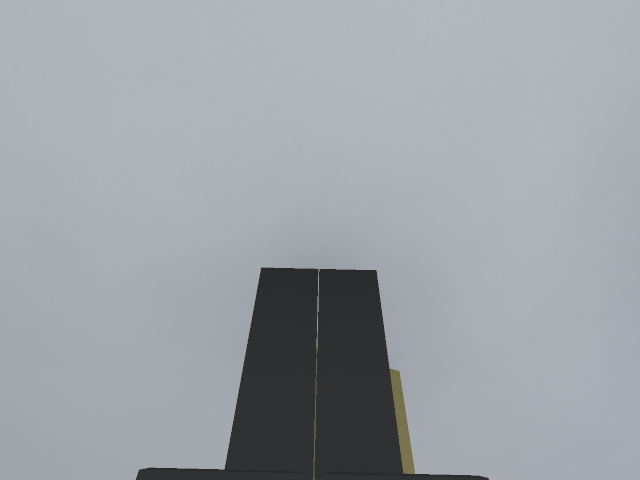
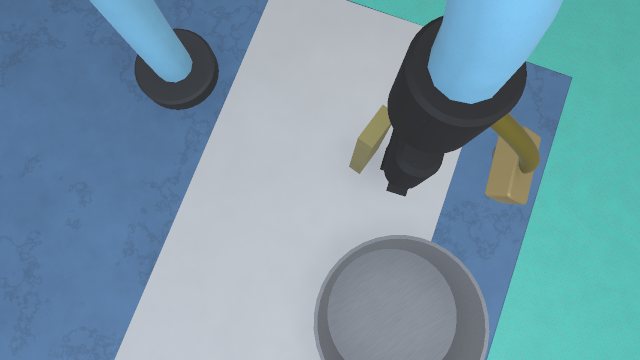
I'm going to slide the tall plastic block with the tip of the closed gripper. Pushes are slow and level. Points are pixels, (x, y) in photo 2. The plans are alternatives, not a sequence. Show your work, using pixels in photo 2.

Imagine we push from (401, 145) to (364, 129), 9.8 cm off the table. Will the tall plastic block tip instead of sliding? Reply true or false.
Center of mass: (369, 144)
The push is 9.8 cm up, and the edge of the base is 0.8 cm past the center of mass.
Tipping takes table friction over about 0.1, and most tables have more.
Answer: true

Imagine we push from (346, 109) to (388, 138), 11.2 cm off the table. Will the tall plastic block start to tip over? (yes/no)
Center of mass: (369, 144)
The push is 11.2 cm up, and the edge of the base is 0.7 cm past the center of mass.
Tipping takes table friction over about 0.1, and most tables have more.
Answer: yes
